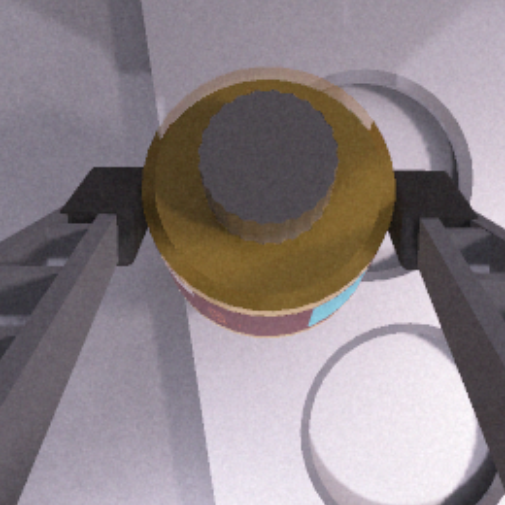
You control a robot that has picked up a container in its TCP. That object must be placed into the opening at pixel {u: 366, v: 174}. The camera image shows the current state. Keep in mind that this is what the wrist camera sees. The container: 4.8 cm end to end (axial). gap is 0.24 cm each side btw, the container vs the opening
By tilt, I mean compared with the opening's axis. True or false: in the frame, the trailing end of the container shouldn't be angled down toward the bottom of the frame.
False
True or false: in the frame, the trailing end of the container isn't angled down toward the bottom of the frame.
True
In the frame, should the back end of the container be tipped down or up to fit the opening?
down
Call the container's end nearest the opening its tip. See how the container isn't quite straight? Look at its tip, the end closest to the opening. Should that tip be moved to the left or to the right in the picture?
Left
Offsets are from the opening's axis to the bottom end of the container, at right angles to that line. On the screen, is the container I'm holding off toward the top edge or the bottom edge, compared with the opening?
bottom
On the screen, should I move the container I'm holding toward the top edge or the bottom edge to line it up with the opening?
top
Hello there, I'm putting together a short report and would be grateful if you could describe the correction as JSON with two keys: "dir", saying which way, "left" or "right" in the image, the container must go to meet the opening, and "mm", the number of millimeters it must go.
{"dir": "right", "mm": 22.6}
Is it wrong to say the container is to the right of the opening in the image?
Yes
